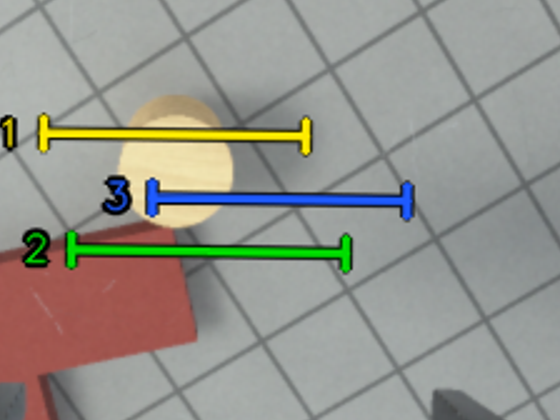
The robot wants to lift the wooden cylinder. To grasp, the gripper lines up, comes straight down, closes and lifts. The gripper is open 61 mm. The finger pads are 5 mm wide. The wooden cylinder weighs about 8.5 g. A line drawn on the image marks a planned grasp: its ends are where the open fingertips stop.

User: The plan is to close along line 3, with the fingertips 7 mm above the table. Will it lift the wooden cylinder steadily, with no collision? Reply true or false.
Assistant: false
